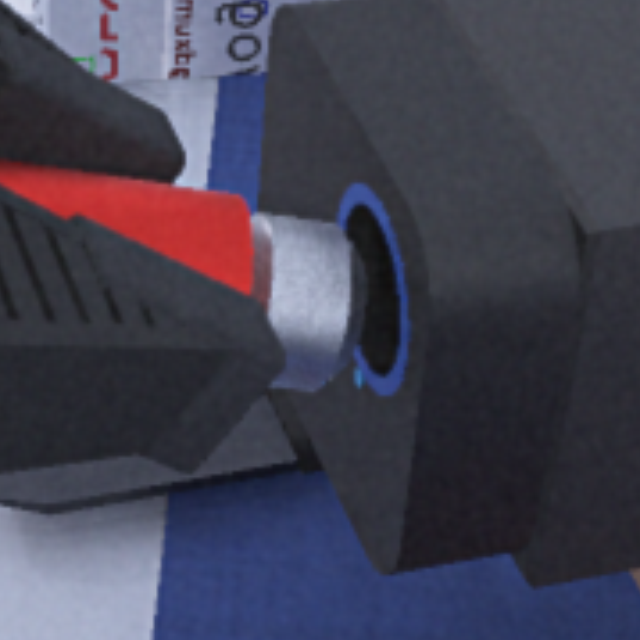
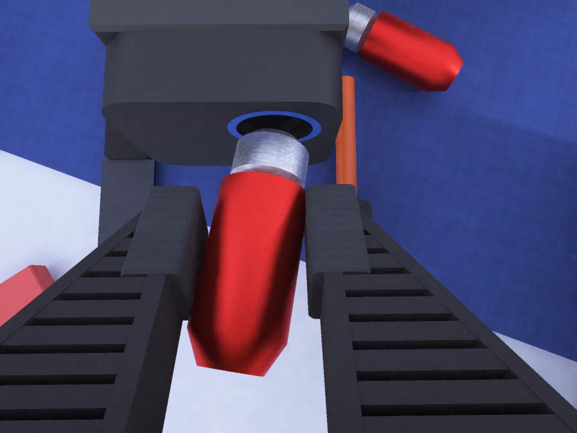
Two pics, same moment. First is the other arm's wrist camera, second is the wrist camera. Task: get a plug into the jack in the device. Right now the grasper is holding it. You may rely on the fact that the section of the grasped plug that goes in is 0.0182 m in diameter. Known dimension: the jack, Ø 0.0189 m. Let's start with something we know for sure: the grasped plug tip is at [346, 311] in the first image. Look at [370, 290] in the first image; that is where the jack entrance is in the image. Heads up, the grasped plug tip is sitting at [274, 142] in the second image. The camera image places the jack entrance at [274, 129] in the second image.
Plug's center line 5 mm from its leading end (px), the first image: [302, 305]
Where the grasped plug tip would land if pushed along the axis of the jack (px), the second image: [274, 132]
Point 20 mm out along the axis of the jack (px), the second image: [274, 209]
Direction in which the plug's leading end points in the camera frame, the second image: [0.15, -0.92, 0.36]
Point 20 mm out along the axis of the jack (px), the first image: [193, 317]
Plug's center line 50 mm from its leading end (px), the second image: [234, 348]
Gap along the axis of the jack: 3 mm
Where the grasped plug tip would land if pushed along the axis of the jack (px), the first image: [368, 307]
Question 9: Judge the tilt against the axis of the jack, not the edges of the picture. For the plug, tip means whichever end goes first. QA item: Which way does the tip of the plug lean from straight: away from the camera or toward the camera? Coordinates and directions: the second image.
The tip leans 12.5° away from the camera.
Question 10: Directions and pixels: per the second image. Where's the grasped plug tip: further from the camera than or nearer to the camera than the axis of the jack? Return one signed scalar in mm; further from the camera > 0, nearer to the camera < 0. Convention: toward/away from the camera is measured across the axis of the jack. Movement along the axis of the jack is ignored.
2
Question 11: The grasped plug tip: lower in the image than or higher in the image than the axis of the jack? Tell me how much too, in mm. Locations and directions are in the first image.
Lower, 2 mm
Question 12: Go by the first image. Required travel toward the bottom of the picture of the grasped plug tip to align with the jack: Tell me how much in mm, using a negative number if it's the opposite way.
-2
